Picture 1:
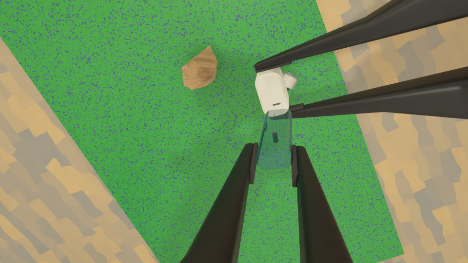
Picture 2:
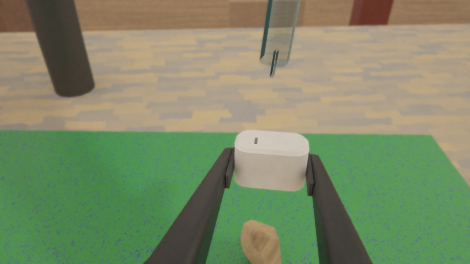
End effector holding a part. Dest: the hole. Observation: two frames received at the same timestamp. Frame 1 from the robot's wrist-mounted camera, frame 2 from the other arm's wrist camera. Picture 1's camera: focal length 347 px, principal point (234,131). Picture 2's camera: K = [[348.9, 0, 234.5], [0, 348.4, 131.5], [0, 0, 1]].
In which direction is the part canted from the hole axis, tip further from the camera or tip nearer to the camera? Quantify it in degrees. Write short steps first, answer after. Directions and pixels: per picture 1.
Tip at (279,114)
50 mm back along its center line: (274,155)
If it were straight, that would be at (277,166)
The difference has a component of 10.2 px nearer to the camera
At about 2.35 px/mm, that's 10.2 / 2.35 = 4.3 mm
Its rear end leans asin(4.3 / 50) = 5° that way, so its tip points further from the camera
Answer: Further, 5°

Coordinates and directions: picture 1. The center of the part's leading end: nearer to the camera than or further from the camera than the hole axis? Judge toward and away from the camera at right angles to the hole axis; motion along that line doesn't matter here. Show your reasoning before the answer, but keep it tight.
Picture 1: tip at (279,114), hole at (276,104)
Picture 2: tip at (272,75), hole at (256,140)
Let g be the gap along the axis, d the offset away from picture 1's camera, and s the offset to the right in picture 1
s ≈ 1.5 mm
In picture 1 it looks 4.8 mm out along the axis: 0.36 g + 0.93 d - 0.01 s = 4.8
In picture 2 it looks 20.5 mm out along the axis: 0.86 g + 0.18 d - 0.48 s = 20.5
Solving: g = 25.7 mm, d = -4.8 mm
Answer: Nearer

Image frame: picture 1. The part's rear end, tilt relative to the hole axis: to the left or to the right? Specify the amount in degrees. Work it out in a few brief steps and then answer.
Tip at (279,114)
50 mm back along its center line: (274,155)
If it were straight, that would be at (277,166)
The difference has a component of 3.7 px to the left
At about 2.74 px/mm, that's 3.7 / 2.74 = 1.4 mm
Its rear end leans asin(1.4 / 50) = 2° that way, so its tip points to the right
Answer: Left, 2°
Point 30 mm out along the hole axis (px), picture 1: (275,126)
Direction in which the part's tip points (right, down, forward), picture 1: [0.16, -0.35, 0.92]
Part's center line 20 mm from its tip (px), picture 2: (283,8)
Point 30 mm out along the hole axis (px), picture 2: (260,58)
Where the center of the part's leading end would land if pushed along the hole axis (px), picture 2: (267,145)
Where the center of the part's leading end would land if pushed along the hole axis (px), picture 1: (279,96)
